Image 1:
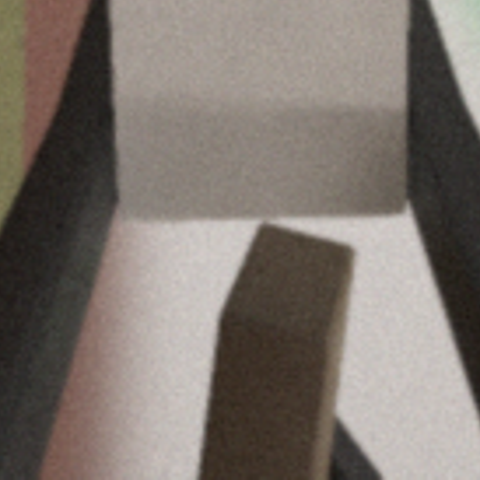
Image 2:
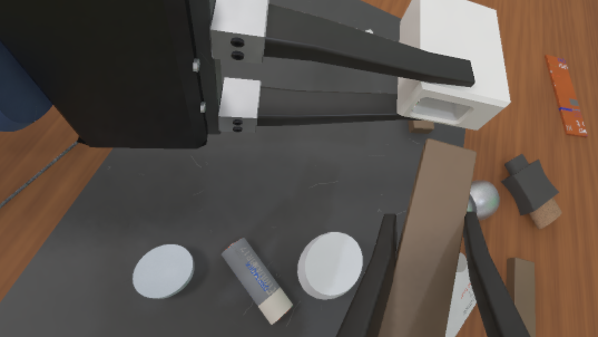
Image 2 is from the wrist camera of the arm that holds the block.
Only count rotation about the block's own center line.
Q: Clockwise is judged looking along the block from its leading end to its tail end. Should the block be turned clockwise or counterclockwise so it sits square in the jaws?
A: Clockwise
